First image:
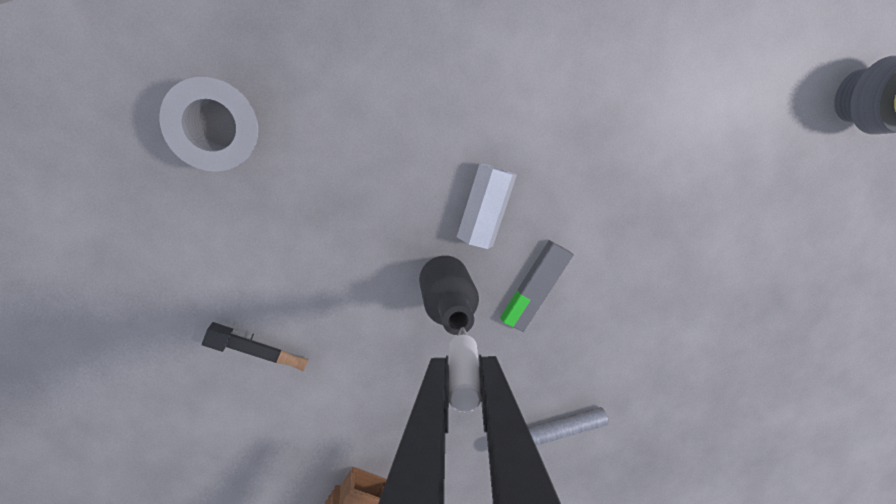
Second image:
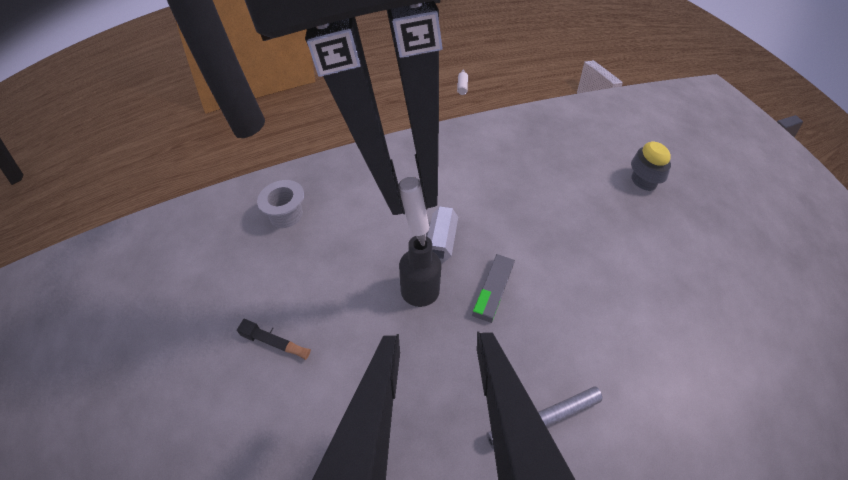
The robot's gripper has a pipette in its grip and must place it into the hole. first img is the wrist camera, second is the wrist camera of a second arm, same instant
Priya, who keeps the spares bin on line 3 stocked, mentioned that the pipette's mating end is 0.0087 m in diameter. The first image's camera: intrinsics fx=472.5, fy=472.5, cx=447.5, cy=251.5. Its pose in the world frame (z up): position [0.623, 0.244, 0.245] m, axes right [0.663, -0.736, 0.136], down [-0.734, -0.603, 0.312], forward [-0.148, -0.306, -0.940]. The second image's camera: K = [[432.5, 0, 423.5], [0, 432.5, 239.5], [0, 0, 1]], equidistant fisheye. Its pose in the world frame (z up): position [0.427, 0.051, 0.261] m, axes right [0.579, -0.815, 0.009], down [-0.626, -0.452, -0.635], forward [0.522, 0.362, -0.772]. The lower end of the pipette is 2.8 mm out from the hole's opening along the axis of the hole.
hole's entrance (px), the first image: (458, 320)
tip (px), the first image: (462, 329)
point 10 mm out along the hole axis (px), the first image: (461, 330)
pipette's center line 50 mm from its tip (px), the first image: (464, 392)
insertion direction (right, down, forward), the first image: [-0.14, -0.31, 0.94]
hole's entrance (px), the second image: (420, 244)
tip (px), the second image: (423, 244)
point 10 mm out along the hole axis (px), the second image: (420, 234)
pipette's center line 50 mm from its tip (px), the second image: (410, 189)
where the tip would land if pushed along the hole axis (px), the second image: (423, 247)
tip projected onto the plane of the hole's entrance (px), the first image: (461, 326)

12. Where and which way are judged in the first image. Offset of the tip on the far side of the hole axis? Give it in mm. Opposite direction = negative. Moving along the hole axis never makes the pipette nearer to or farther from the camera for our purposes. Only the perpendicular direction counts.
3.4

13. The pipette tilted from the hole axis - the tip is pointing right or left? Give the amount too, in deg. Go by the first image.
right, 8 deg

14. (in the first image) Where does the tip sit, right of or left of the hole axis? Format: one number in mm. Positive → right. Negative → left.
0.5
